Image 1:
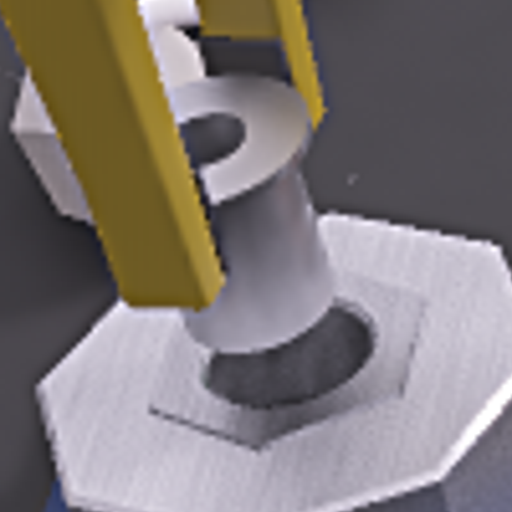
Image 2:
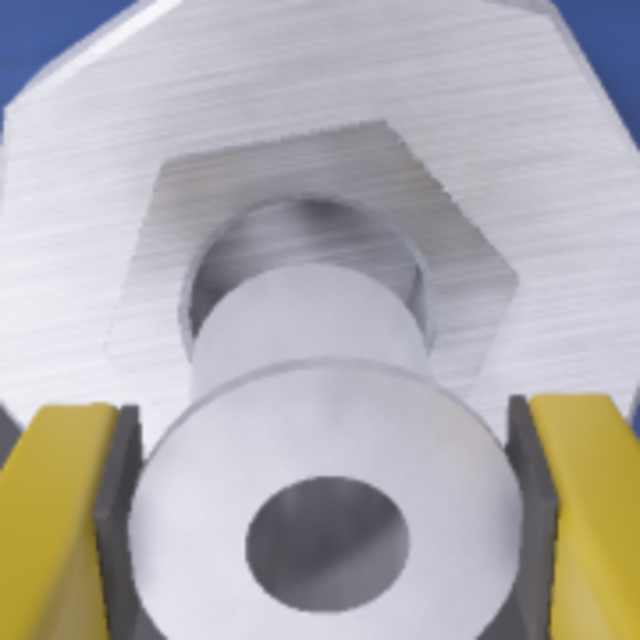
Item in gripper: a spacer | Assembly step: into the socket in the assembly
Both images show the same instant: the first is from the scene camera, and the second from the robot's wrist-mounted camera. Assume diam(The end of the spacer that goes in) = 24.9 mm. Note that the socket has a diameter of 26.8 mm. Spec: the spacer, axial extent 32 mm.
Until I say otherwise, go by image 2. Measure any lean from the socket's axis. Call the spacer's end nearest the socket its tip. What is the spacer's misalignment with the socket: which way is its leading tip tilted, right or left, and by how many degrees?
Left, 3 degrees

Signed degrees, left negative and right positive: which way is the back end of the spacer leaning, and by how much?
+3°

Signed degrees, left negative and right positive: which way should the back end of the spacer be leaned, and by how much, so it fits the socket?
-3°

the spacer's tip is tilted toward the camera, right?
yes

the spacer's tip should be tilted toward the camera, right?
no

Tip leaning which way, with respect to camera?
Toward the camera.

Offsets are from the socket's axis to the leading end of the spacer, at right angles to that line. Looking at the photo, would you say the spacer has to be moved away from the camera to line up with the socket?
No

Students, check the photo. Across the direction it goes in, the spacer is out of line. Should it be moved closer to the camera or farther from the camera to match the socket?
Closer

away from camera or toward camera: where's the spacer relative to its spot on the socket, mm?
away from camera, 2 mm
